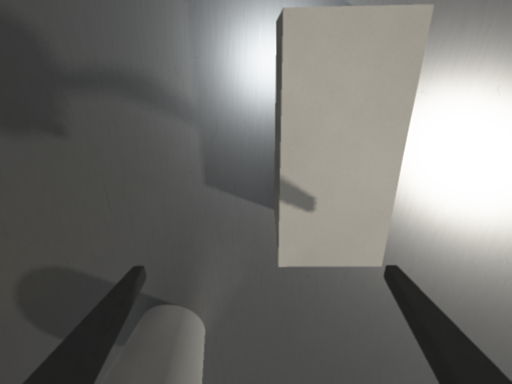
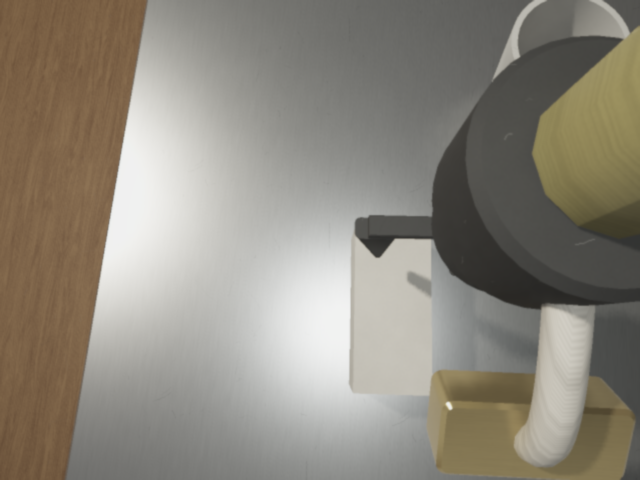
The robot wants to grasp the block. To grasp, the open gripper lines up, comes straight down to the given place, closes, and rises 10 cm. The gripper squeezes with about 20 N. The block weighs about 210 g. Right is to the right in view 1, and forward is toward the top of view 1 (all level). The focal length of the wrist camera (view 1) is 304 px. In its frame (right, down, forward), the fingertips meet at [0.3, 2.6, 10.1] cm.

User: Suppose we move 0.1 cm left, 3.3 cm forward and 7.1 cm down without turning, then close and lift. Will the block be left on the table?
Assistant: Yes

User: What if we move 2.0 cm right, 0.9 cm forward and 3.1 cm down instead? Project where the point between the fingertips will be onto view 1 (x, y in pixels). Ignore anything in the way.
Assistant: [313, 204]

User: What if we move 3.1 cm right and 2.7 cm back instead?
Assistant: [347, 330]

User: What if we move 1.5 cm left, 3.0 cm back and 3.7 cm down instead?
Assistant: [232, 269]

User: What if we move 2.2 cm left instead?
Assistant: [198, 270]
